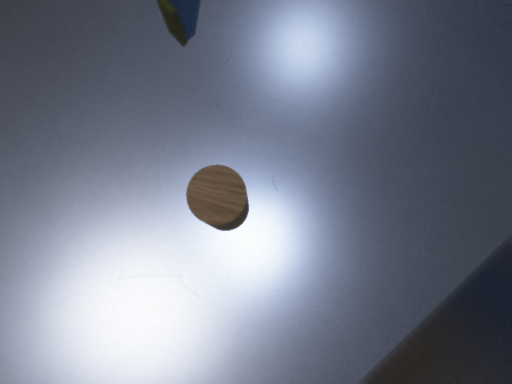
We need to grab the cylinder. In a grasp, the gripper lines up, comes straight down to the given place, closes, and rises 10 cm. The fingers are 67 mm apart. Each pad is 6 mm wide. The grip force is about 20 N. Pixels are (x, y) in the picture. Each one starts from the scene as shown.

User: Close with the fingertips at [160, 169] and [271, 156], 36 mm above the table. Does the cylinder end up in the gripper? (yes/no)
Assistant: no

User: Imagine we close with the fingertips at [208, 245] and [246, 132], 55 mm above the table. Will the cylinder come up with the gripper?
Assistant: Yes

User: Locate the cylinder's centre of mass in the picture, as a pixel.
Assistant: [221, 202]

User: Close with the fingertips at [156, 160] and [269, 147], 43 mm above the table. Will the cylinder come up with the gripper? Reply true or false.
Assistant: false

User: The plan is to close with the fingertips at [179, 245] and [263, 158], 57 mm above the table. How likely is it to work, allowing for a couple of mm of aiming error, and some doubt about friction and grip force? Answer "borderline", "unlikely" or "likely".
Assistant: likely

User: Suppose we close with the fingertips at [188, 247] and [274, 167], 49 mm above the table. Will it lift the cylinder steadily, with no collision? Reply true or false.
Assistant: true
